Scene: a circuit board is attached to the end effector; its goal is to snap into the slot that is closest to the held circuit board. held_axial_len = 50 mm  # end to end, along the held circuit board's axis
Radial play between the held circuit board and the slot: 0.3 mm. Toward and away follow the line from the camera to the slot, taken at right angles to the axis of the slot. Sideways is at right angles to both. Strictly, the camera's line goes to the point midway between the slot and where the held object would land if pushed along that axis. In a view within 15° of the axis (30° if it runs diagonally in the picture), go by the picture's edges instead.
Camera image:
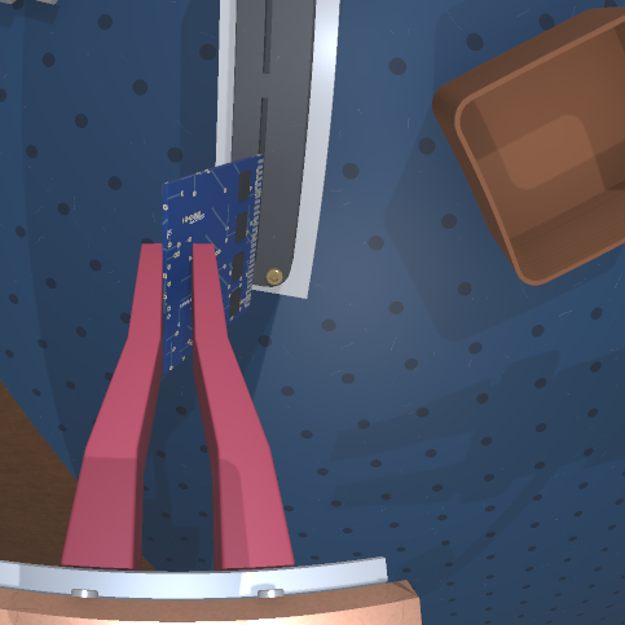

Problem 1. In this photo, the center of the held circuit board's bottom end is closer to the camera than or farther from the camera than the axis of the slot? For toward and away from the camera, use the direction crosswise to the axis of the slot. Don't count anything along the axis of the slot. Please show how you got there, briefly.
Leading end at (255,235), slot at (259,183)
Gap along the axis ≈ 2.7 mm
Pushed straight in, it lands at (256,232)
Its miss has a component of 45.1 px farther from the camera
Scale that way ≈ 2.66 px/mm
Offset = 45.1 / 2.66 = 17.0 mm
=> Farther

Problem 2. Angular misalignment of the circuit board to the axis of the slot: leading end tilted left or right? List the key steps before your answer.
Leading end at (255,235)
50 mm back along its center line: (164,288)
If it were straight, that would be at (221,308)
The difference has a component of 60.8 px left
At about 3.76 px/mm, that's 60.8 / 3.76 = 16.2 mm
Its tail end leans asin(16.2 / 50) = 19° that way, so its leading end points right
=> Right

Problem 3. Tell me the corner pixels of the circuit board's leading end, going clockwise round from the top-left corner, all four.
(259,156), (264,157), (250,306), (246,304)

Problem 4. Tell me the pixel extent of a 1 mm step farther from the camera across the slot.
2.8

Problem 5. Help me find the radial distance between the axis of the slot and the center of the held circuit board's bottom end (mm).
18.3 mm
